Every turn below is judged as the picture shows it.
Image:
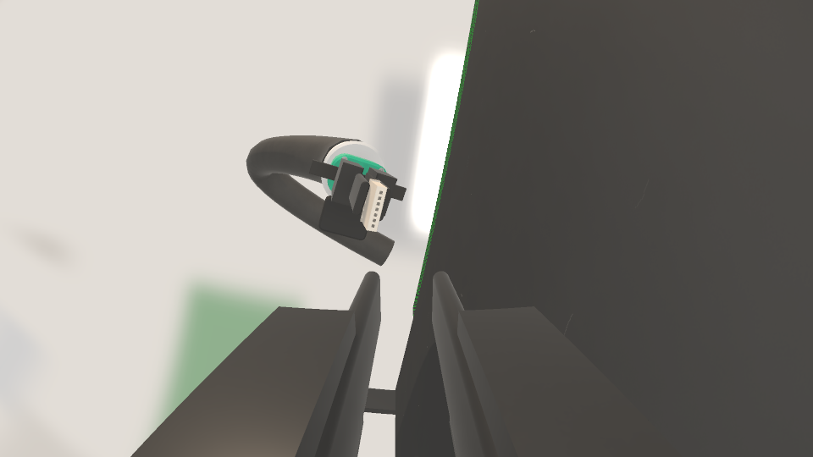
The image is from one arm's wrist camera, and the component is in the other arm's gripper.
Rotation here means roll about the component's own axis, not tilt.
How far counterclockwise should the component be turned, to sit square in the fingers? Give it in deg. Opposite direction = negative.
-4.8

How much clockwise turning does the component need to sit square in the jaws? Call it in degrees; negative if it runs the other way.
4.8
